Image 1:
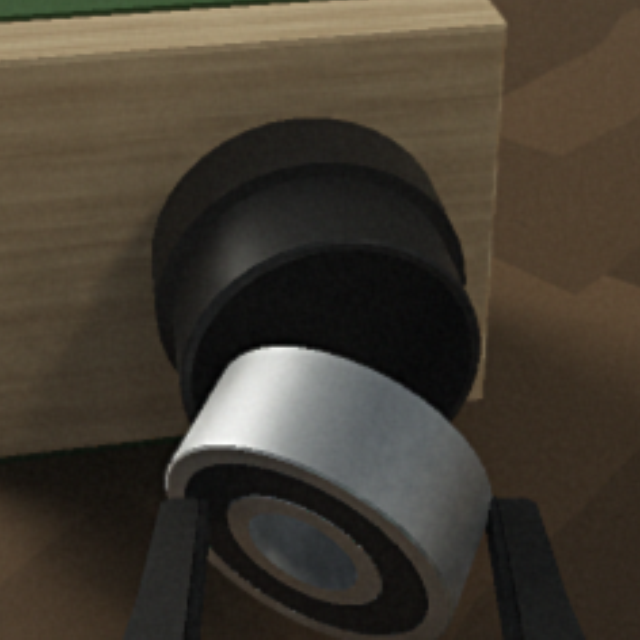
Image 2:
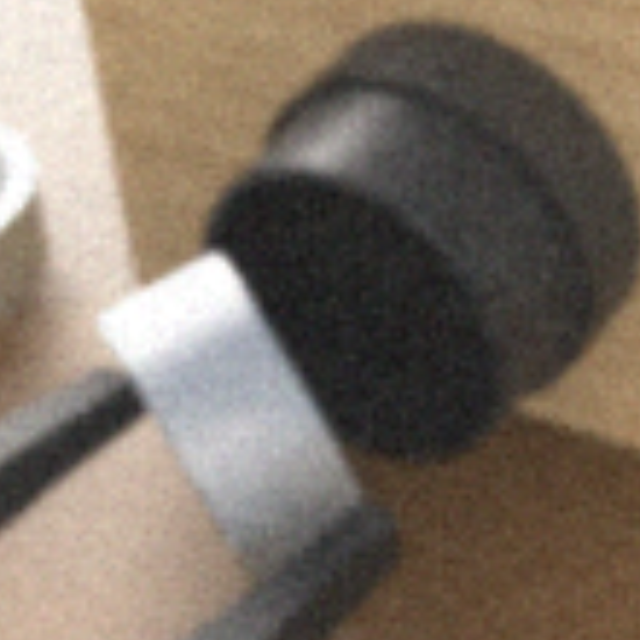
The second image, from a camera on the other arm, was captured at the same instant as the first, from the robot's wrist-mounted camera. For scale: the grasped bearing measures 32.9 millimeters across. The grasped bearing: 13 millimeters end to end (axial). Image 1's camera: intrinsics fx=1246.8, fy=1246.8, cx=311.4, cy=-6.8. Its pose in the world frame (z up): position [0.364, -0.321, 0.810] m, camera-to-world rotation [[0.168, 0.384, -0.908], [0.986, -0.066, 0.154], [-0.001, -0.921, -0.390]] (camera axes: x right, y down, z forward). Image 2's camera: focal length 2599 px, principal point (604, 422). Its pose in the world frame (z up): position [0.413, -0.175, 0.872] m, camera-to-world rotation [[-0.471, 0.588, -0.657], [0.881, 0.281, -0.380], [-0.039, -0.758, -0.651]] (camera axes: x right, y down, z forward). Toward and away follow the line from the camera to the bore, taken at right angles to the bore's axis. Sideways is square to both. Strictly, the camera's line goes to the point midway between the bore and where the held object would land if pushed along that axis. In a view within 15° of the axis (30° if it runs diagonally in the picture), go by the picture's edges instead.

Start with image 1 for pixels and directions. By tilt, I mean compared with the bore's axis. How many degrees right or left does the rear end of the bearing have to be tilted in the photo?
37° right.
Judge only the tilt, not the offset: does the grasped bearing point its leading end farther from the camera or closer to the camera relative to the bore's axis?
Closer
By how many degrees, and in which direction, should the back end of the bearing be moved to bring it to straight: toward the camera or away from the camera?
8°, toward the camera
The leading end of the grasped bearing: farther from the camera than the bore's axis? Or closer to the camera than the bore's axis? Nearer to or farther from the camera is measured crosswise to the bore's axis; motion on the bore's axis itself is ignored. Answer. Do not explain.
Farther
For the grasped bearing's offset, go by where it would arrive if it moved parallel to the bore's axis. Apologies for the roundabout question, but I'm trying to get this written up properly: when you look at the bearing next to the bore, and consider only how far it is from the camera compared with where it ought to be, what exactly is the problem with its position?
It's too far from the camera
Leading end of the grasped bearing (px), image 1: (350, 449)
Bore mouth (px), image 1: (333, 370)
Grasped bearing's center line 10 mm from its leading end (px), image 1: (313, 528)
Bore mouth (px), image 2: (349, 321)
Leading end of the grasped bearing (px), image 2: (298, 401)
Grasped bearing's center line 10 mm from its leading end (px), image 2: (208, 452)
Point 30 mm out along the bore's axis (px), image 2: (176, 504)
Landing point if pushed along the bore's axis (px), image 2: (352, 343)
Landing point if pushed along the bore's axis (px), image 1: (333, 389)
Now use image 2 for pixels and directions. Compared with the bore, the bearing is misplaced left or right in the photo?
Right
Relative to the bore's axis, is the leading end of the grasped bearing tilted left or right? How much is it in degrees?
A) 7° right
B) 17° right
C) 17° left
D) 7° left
B
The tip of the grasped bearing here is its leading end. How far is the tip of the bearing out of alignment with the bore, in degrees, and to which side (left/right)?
17 degrees, right
